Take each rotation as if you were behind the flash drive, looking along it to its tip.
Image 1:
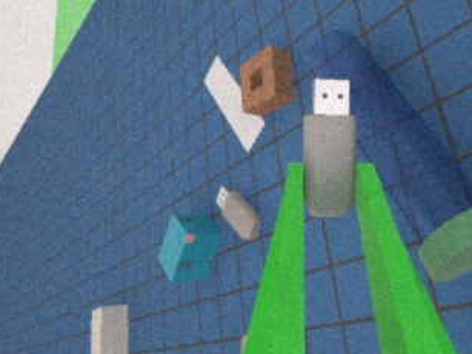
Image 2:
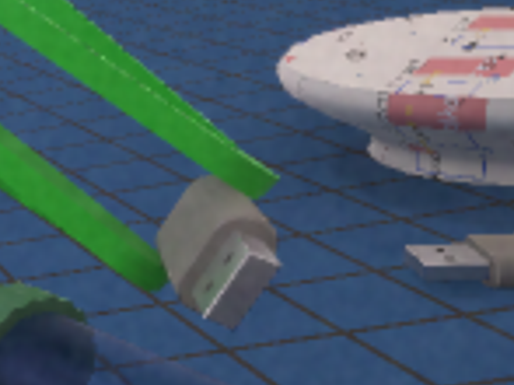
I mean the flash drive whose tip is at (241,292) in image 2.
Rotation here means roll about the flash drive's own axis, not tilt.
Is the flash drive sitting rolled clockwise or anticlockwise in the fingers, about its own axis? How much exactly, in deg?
Clockwise, 12°
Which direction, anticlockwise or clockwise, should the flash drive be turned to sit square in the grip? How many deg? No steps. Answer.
Anticlockwise, 12°
